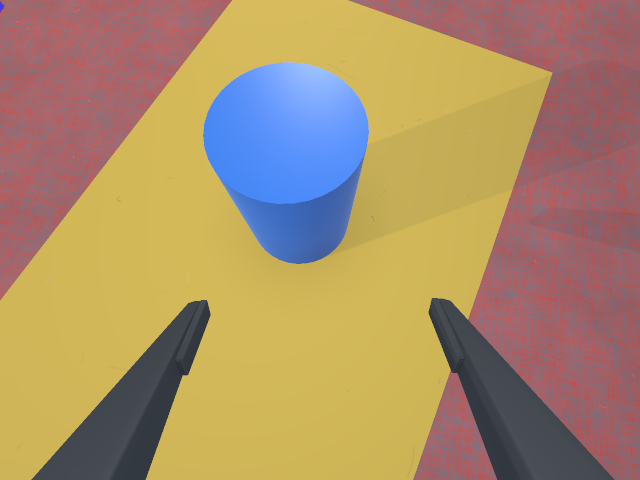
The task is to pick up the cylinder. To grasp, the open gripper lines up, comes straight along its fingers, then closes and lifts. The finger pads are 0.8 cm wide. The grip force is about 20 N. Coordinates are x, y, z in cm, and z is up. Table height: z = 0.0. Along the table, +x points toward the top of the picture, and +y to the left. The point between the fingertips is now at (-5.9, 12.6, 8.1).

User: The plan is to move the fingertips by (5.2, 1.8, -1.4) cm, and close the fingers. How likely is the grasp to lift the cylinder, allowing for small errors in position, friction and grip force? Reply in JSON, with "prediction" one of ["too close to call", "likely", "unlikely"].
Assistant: {"prediction": "too close to call"}
